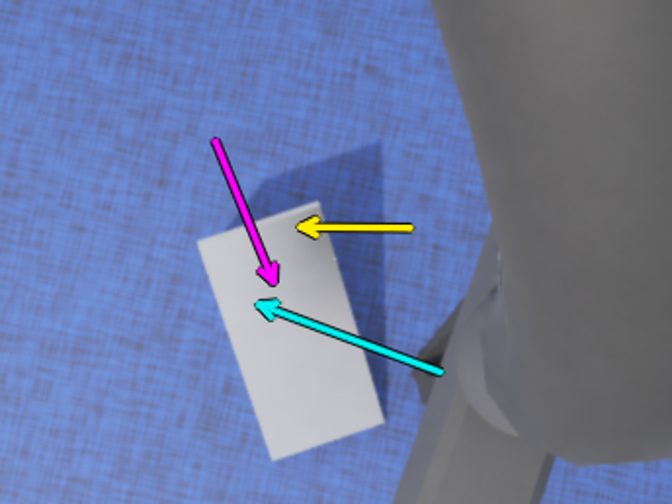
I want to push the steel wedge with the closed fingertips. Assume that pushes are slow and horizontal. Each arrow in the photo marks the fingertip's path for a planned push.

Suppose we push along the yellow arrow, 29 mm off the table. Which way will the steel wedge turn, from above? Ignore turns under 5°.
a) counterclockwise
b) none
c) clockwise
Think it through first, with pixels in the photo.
The push goes from [410, 228] to [300, 227].
In the photo, it goes mostly left.
The center of mass is at [283, 306].
The push's line passes above the center of mass.
Pushing left, above the center of mass, turns it counterclockwise.
Answer: a
